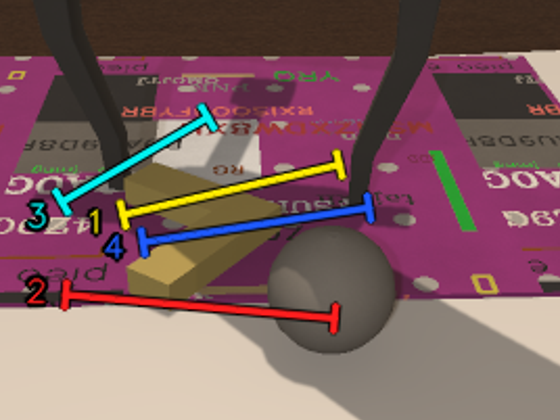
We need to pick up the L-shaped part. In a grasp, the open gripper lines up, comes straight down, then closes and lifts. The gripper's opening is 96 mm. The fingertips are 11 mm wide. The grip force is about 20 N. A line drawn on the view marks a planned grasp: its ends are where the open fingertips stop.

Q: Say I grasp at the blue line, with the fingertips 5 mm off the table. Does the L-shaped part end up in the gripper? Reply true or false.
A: true
